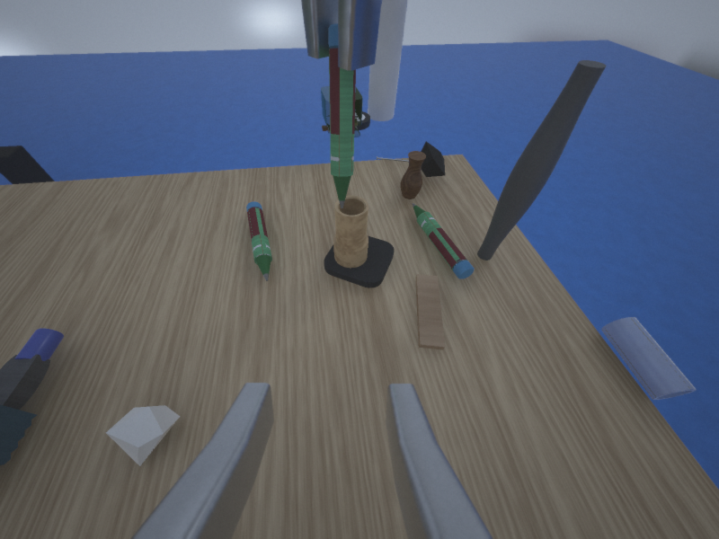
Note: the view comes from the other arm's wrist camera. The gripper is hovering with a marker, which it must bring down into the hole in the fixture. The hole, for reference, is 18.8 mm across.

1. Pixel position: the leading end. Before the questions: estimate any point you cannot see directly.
[341, 208]
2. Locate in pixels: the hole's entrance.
[351, 205]
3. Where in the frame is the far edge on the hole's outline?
[351, 197]
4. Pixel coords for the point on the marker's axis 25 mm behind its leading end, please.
[342, 170]
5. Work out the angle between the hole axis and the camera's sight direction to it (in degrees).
51.9
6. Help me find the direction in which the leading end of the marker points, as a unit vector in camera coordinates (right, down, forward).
[-0.02, 0.85, 0.52]
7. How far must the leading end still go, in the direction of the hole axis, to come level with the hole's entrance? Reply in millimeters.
2.9 mm
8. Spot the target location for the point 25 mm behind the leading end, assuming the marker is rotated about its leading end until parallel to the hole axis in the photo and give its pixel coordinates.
[341, 175]
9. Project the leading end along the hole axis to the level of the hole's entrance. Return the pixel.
[341, 211]
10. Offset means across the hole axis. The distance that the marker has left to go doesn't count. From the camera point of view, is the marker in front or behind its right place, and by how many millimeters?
In front, 6.3 mm
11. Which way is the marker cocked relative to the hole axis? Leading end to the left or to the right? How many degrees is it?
0.8° left
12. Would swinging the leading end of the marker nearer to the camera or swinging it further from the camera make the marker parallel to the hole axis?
further
